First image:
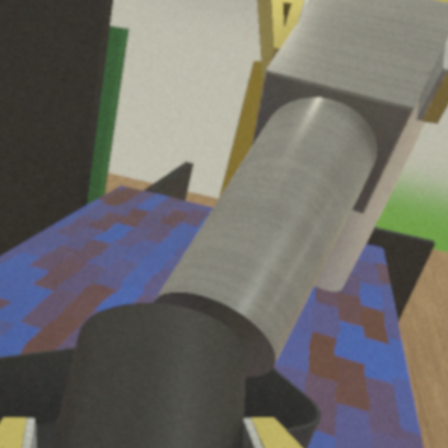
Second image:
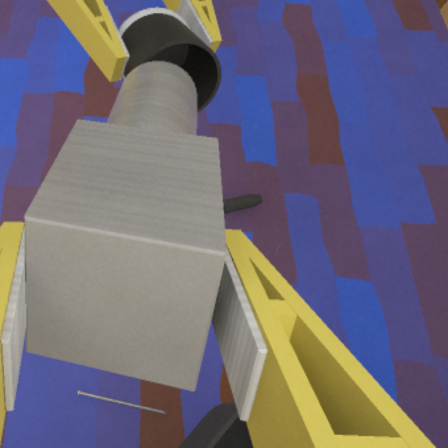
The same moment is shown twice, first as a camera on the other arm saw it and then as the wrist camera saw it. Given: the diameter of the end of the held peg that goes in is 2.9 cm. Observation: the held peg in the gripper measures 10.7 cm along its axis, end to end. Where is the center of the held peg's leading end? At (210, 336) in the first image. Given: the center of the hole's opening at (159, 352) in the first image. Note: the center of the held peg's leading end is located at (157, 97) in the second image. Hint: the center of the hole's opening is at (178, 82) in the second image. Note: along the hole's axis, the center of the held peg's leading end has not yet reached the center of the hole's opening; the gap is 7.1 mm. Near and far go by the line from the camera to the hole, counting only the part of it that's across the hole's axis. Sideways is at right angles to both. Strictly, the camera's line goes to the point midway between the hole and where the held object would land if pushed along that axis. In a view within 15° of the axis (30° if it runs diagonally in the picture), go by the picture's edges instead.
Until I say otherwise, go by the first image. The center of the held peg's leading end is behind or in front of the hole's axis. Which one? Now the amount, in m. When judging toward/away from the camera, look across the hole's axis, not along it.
Behind, 0.0030 m
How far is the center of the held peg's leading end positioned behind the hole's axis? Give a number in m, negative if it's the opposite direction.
0.0030
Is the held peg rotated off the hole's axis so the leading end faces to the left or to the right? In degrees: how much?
Left, 21 deg
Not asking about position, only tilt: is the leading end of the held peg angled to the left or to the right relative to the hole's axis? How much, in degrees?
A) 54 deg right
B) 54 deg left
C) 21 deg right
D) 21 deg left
D
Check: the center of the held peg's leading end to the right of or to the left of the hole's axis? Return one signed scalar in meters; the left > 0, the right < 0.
-0.0102
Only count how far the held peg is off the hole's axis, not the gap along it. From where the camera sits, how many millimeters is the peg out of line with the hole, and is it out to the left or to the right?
10.2 mm, to the right
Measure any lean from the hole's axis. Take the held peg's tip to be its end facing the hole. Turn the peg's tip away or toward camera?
toward
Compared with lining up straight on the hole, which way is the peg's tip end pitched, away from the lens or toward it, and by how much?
Away from the lens, 3°
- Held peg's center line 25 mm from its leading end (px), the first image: (256, 254)
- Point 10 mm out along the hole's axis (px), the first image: (165, 313)
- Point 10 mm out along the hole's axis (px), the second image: (187, 92)
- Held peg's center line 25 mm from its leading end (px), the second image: (152, 124)
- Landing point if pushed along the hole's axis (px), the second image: (152, 89)
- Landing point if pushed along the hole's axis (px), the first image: (207, 365)
